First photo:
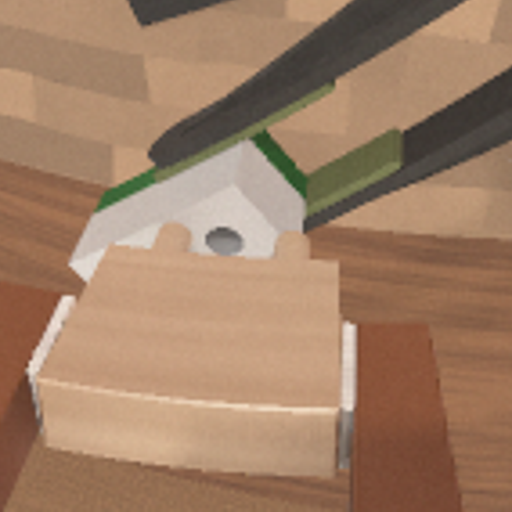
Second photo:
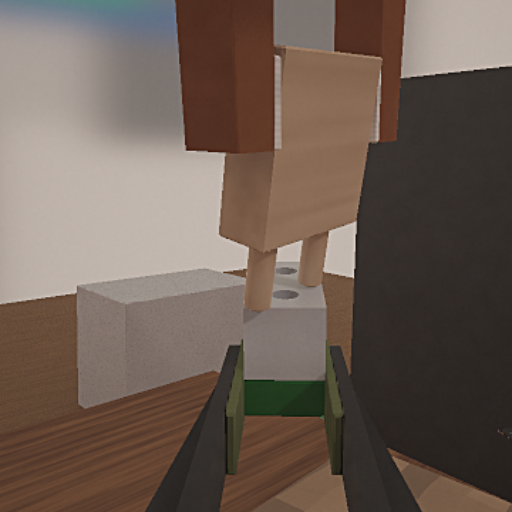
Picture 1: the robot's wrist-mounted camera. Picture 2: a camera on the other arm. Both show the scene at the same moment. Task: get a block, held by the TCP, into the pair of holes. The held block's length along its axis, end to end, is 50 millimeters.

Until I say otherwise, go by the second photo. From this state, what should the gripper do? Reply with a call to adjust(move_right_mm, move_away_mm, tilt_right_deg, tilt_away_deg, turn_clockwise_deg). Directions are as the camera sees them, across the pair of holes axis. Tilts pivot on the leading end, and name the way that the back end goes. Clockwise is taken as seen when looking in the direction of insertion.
adjust(0.1, 11.1, -6, 6, -37)
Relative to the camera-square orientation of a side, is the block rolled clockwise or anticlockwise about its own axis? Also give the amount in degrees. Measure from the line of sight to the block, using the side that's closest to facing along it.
Clockwise, 35°
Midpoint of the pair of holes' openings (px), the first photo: (180, 262)
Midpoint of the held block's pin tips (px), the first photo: (233, 239)
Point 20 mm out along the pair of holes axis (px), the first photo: (155, 341)
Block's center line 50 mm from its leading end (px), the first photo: (185, 435)
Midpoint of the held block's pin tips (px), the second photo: (284, 294)
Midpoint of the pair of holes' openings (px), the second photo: (285, 281)
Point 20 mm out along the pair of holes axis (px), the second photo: (285, 197)
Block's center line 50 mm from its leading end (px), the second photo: (315, 50)
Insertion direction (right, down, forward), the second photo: [0.00, 0.98, 0.20]
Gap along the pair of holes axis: 0.07 cm
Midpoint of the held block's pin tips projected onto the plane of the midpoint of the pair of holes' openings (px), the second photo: (284, 297)
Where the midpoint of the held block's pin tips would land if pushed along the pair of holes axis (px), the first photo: (234, 237)
